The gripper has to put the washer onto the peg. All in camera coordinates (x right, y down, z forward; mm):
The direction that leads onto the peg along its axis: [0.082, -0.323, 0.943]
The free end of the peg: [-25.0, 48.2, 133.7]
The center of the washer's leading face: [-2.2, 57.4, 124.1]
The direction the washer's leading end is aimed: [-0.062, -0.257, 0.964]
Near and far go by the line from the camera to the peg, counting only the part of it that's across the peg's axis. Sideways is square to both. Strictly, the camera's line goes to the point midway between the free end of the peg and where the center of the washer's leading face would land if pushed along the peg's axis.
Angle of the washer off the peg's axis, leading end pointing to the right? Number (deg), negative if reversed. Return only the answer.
-7.0
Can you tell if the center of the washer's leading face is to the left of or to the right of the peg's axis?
right
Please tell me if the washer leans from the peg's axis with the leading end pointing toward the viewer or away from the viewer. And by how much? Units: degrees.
away, 5.9 deg
